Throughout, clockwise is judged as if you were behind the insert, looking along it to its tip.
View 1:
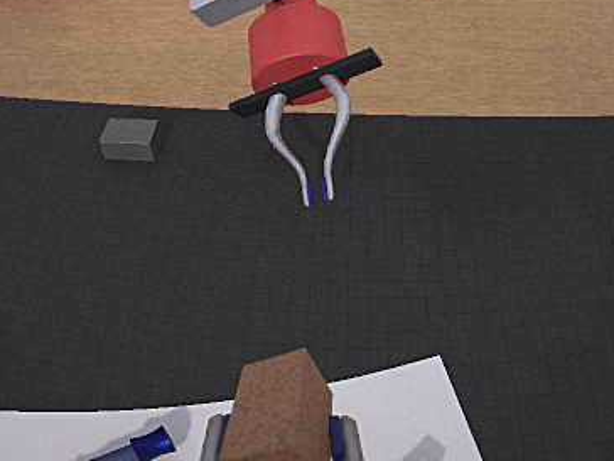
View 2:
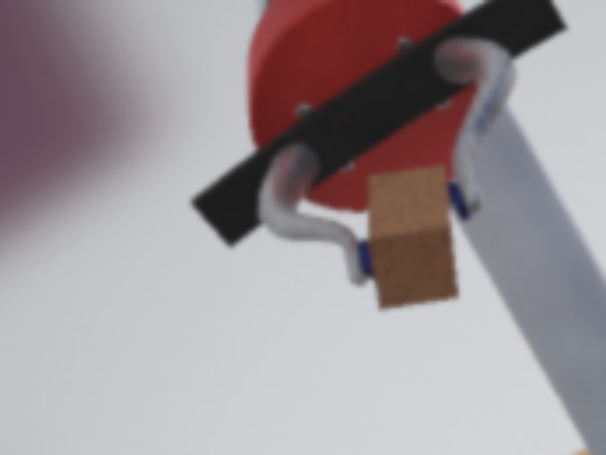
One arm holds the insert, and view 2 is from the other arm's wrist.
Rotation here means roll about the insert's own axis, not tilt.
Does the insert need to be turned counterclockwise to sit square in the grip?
No
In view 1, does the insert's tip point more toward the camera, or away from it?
Away
